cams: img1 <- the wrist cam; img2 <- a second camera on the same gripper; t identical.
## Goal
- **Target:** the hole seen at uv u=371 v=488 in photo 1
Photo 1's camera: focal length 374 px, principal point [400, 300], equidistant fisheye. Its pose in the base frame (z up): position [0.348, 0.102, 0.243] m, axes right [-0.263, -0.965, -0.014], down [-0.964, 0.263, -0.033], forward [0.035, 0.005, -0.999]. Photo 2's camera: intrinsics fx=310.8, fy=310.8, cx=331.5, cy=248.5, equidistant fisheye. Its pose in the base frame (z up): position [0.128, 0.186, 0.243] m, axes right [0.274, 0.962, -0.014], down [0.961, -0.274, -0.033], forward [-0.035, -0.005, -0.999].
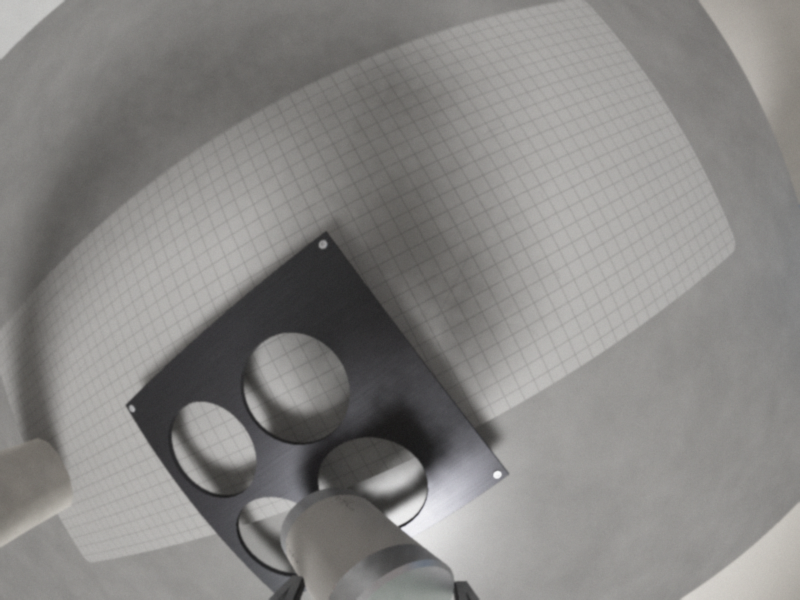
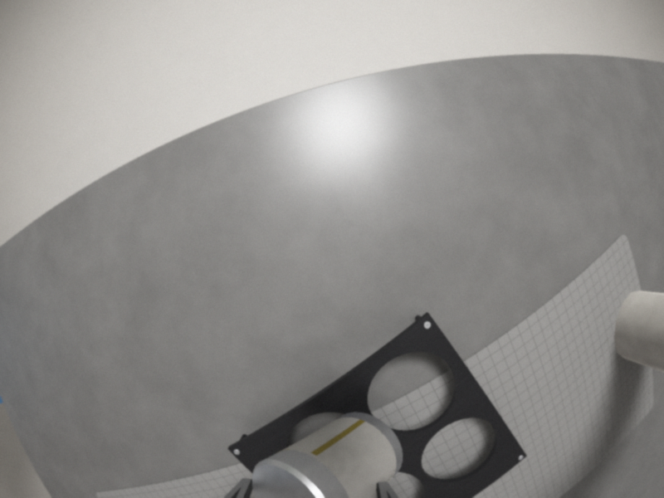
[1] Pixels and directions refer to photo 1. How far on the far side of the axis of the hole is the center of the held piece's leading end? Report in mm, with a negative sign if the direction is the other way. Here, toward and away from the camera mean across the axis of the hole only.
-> 20.7
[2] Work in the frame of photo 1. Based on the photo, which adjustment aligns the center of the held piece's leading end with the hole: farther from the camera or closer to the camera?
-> Closer
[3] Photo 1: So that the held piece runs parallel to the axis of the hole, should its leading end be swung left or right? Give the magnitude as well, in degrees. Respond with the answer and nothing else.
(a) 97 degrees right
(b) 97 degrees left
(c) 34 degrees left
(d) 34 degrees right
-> d
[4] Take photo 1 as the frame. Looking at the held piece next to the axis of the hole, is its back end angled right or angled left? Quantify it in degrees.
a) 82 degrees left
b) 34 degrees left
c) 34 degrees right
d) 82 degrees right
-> c
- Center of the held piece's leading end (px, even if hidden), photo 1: [326, 528]
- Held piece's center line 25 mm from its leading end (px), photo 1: [348, 553]
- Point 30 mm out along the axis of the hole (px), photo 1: [366, 515]
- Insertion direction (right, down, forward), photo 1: [0.01, 0.03, 1.00]
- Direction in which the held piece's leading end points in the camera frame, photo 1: [-0.56, -0.02, 0.83]
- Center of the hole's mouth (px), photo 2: [331, 449]
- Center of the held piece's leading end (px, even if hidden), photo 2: [365, 447]
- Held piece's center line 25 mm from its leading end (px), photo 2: [343, 465]
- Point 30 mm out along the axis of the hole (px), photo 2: [330, 474]
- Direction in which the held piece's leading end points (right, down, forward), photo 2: [0.58, 0.06, 0.81]
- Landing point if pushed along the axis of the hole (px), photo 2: [363, 431]
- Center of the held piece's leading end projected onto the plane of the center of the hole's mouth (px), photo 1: [333, 509]
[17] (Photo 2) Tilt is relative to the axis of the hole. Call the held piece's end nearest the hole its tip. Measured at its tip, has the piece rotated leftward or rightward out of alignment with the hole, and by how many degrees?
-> Rightward, 35°
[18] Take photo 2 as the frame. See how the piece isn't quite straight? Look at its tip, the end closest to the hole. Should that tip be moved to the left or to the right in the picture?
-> Left
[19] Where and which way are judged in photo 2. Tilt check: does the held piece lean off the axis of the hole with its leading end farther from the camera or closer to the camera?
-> Farther
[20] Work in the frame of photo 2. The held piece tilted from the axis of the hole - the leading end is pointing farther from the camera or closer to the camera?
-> Farther
